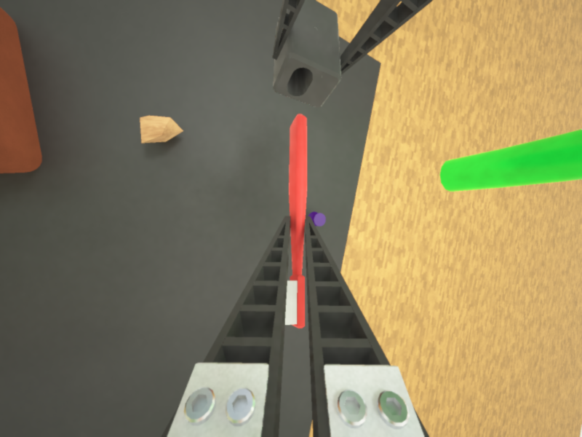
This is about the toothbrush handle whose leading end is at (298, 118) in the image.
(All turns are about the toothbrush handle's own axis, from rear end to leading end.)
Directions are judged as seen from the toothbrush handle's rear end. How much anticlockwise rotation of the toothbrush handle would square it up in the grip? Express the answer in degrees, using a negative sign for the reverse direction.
25
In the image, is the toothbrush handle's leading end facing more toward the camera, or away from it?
away
